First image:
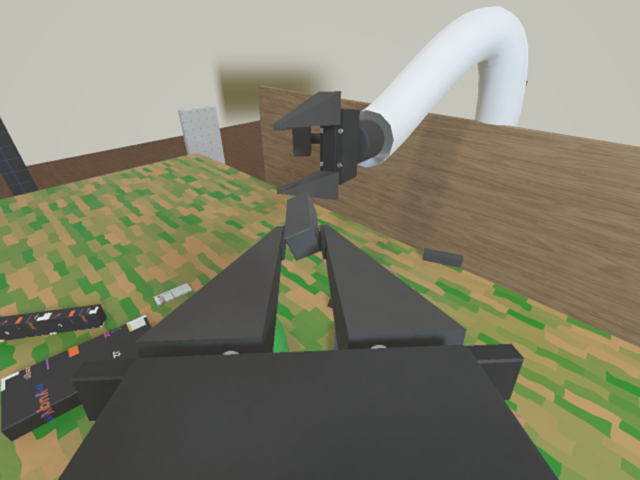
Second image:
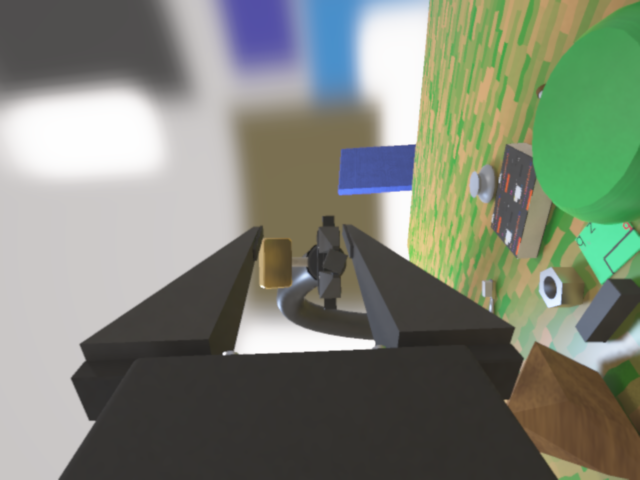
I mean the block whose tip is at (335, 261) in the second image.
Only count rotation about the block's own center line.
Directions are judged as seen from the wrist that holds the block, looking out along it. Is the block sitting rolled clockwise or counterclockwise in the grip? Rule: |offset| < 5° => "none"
Counterclockwise
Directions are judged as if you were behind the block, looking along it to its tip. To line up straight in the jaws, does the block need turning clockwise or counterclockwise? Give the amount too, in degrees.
23.1° clockwise
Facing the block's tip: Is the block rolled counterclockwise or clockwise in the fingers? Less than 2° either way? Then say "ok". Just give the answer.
Clockwise
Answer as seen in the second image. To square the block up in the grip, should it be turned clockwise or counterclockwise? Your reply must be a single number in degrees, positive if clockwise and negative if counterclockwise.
-23.1
